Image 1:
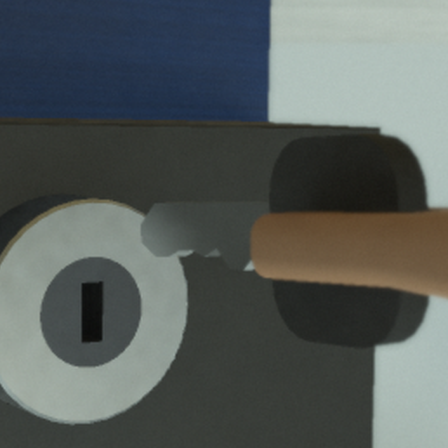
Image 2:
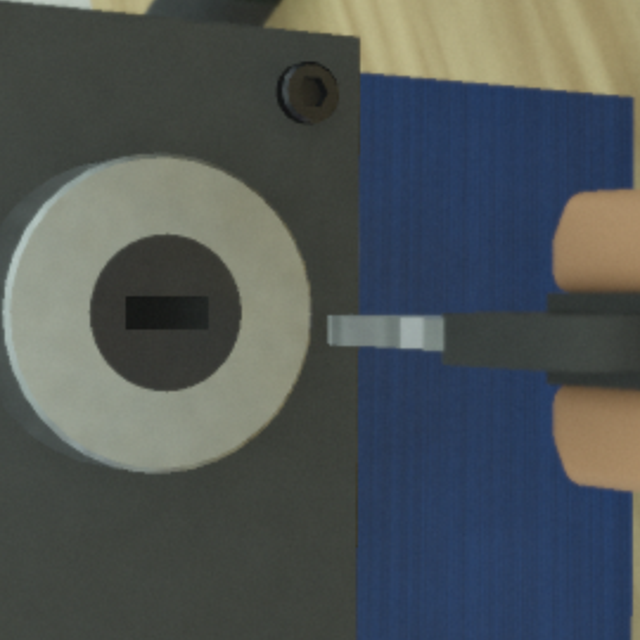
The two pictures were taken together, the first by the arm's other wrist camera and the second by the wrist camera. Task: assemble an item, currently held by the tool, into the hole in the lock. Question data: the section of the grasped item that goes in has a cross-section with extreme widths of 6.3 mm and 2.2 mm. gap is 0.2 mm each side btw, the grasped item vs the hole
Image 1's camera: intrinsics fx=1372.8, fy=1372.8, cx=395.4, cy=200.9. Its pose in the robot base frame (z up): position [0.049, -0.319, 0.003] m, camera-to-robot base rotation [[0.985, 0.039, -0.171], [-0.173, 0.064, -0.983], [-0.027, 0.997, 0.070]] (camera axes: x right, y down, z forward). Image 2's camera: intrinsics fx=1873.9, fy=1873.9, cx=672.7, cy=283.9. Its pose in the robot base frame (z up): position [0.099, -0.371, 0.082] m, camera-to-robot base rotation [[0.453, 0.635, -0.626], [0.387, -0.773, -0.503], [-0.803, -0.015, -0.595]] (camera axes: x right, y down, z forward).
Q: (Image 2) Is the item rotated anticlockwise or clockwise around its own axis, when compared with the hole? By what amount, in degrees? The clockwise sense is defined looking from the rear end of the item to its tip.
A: anticlockwise, 1°

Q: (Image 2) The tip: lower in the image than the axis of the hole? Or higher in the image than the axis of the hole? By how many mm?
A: lower, 1.3 mm

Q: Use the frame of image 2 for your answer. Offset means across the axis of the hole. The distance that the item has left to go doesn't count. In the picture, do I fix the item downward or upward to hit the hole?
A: Fix it upward in the picture.

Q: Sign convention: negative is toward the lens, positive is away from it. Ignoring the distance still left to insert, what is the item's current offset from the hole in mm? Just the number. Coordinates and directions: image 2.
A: 9.7

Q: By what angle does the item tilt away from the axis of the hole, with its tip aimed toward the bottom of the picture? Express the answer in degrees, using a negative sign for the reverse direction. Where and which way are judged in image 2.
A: -1

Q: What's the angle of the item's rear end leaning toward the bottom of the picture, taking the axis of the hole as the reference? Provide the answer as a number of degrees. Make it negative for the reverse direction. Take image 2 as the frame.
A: 1

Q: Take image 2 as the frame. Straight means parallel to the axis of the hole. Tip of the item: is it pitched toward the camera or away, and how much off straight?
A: Toward, 4°

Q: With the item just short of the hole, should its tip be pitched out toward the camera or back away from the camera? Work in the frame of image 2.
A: Back away from the camera
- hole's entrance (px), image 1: (92, 312)
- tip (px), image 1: (150, 232)
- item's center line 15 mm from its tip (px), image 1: (230, 235)
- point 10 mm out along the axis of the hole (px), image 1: (136, 324)
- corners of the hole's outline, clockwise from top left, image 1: (81, 282), (103, 281), (102, 341), (81, 343)
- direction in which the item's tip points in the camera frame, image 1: [-0.65, 0.00, 0.76]
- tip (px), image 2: (339, 329)
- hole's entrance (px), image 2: (167, 312)
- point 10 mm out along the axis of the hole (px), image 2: (218, 312)
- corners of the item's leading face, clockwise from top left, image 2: (328, 314), (350, 314), (350, 343), (328, 343)
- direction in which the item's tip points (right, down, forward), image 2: [-0.65, 0.00, 0.76]
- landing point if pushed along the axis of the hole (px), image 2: (281, 328)
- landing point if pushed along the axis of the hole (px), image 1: (103, 224)
